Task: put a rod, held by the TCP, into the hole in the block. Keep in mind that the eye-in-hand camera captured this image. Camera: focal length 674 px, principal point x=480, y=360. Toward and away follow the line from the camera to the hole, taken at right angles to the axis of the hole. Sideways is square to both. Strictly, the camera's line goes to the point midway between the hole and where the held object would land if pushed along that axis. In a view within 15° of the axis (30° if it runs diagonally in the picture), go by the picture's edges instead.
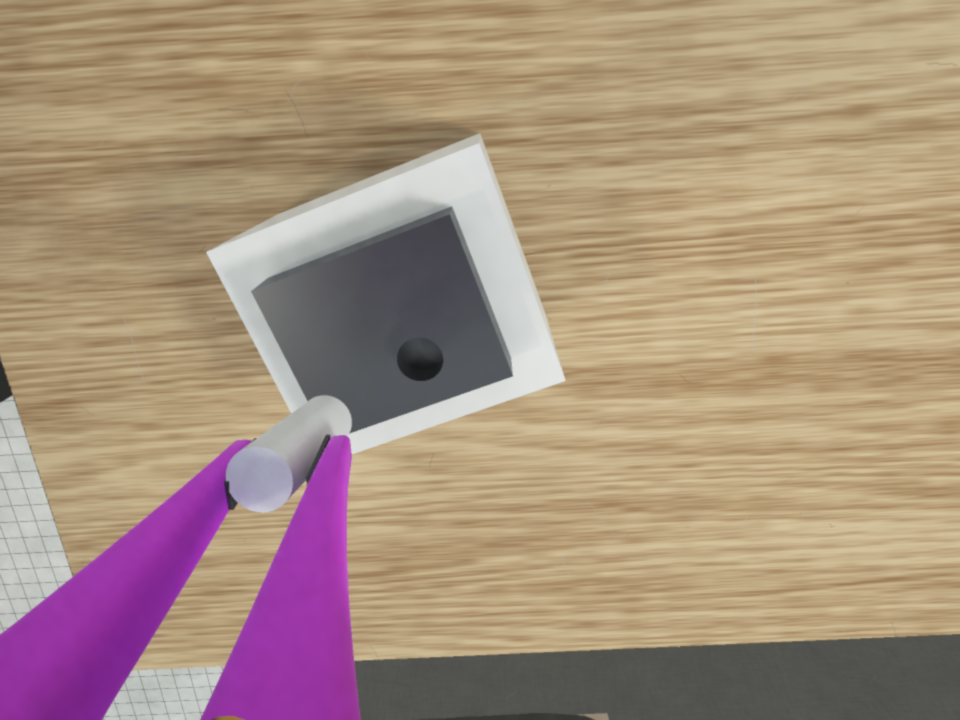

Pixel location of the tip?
x=325, y=420

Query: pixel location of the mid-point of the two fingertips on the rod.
x=294, y=448

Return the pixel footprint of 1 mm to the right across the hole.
3.6

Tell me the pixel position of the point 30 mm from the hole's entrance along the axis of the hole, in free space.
x=408, y=404

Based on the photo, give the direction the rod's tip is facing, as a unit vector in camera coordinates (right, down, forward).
[0.09, -0.18, 0.98]

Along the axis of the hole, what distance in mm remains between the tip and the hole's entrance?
31 mm

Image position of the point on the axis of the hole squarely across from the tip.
x=408, y=406

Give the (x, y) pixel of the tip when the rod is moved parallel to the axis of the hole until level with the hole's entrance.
x=350, y=371

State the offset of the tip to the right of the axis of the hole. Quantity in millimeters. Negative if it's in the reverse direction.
-17

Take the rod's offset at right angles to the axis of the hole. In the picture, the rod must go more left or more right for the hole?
More right

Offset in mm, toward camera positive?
-11 mm

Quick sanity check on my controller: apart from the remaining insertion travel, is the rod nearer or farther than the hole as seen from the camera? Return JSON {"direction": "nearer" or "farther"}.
{"direction": "farther"}

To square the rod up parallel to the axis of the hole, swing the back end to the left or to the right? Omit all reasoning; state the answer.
right

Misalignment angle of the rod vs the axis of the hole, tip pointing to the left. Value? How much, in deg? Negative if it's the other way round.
-8

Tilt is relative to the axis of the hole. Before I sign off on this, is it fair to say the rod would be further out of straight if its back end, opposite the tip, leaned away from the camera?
No
